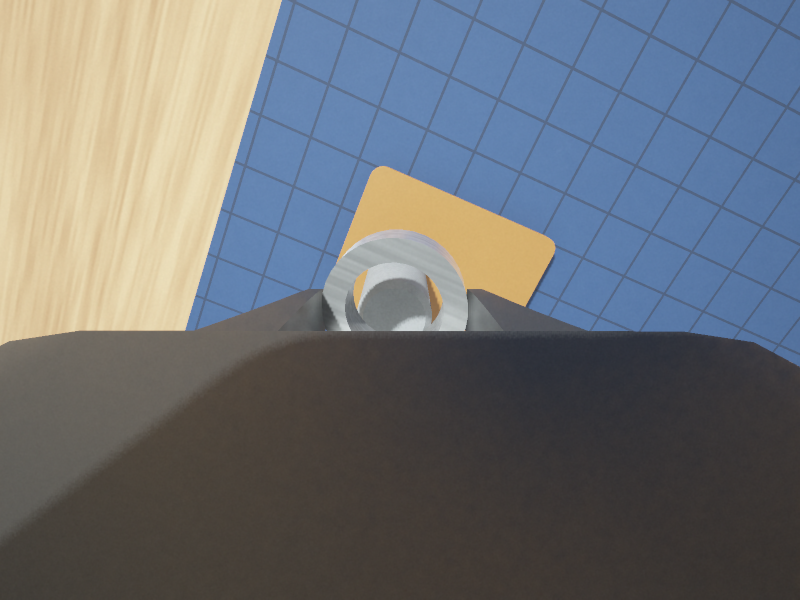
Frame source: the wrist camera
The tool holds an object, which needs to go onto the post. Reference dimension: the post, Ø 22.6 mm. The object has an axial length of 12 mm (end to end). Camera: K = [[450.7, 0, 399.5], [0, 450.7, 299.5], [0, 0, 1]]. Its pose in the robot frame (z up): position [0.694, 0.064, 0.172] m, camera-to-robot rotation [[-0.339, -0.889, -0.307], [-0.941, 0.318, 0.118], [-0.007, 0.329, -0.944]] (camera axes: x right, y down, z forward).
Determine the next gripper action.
Tilt the object's rear end 4° to the right, pivoting on its leading end. Shift the object 1 mm to the left and 12 mm away from the viewer. Then slide it straight on.

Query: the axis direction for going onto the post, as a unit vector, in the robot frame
[0.00, 0.00, -1.00]

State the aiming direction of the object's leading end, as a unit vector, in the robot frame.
[-0.04, -0.06, -1.00]

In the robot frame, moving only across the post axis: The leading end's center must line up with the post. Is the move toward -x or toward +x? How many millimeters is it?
-x, 11 mm

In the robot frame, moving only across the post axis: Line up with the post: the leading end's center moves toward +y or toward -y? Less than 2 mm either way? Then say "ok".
+y

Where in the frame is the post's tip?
[394, 318]

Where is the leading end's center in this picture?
[397, 295]

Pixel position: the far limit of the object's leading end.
[395, 356]

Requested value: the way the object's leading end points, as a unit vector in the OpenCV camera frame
[0.08, -0.31, 0.95]

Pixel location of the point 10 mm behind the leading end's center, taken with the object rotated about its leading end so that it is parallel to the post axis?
[397, 309]

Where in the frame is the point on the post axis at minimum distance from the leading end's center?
[393, 338]

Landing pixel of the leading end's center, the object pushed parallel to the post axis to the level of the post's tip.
[398, 279]

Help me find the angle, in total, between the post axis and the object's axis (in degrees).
4°
